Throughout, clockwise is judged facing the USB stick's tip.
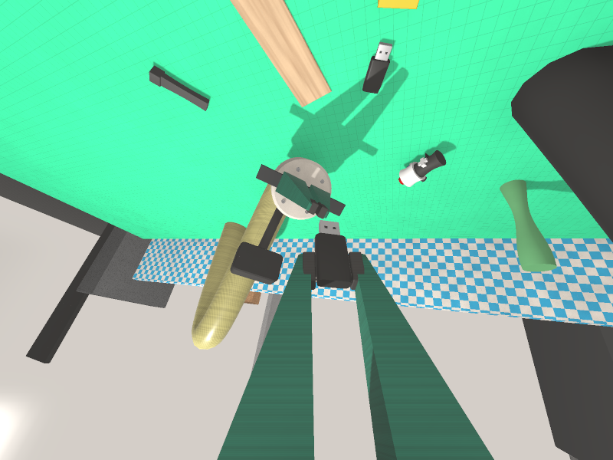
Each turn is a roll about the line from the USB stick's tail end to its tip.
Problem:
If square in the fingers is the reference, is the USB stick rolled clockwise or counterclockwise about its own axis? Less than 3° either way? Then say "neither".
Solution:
Counterclockwise
